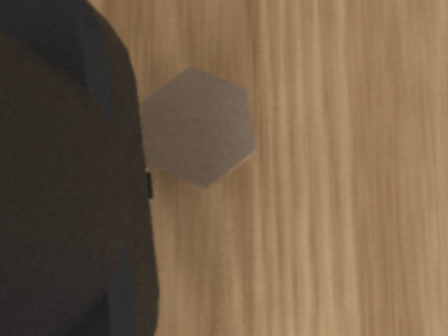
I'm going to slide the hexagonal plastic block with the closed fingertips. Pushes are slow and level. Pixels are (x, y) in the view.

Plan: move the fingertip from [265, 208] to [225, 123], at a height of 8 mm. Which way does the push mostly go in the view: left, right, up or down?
up

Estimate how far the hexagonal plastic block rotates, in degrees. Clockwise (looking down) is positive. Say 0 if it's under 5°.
-44
